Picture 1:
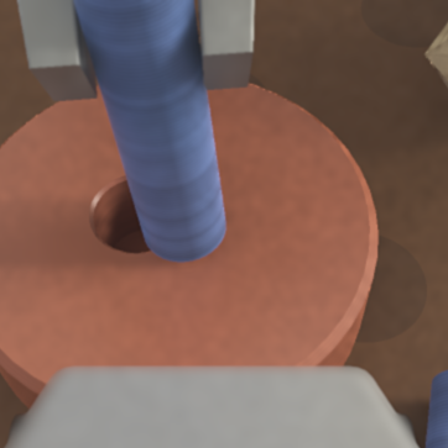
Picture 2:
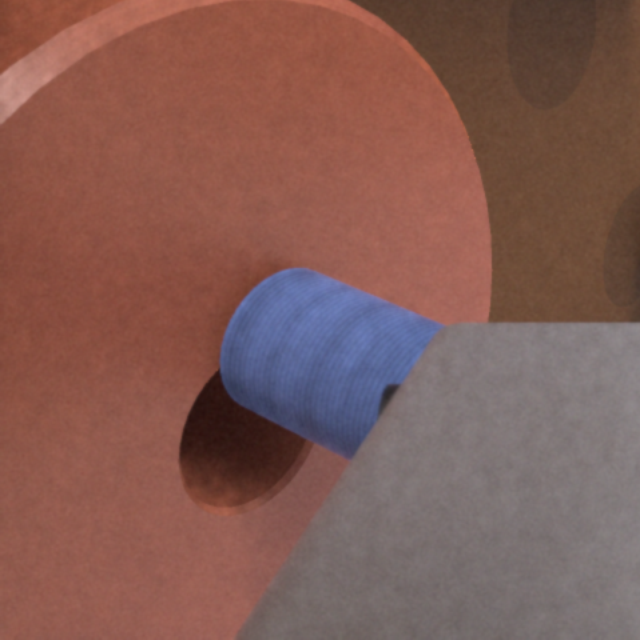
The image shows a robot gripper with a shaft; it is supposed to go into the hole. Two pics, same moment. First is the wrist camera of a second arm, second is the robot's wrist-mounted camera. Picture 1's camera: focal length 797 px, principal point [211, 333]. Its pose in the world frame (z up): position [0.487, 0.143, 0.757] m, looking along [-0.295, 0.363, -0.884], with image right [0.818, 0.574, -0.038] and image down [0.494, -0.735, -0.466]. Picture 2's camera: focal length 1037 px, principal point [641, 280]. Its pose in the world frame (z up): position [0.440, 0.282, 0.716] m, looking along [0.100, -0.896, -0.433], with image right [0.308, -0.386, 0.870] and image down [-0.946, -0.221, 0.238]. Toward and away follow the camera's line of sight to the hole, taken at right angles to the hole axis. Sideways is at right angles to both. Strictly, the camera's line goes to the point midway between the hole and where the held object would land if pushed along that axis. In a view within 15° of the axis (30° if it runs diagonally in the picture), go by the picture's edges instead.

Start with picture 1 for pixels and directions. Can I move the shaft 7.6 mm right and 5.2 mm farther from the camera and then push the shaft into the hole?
Not yet. That move goes the wrong way. Tilt the shaft's rear end 3.4 degrees right, pivoting on its tip. Shift the shaft 7.6 mm left and 5.2 mm farther from the camera. Then push it straight in.
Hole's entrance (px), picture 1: [138, 212]
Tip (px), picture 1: [184, 227]
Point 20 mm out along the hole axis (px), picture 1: [123, 135]
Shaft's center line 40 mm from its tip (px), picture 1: [144, 43]
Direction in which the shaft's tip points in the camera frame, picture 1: [0.10, 0.49, 0.87]
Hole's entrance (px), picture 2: [256, 428]
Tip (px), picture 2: [282, 339]
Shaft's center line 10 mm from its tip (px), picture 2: [359, 374]
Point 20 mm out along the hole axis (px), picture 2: [416, 496]
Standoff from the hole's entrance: 0.7 mm
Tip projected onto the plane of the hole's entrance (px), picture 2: [277, 337]
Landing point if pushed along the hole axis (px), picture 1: [184, 229]
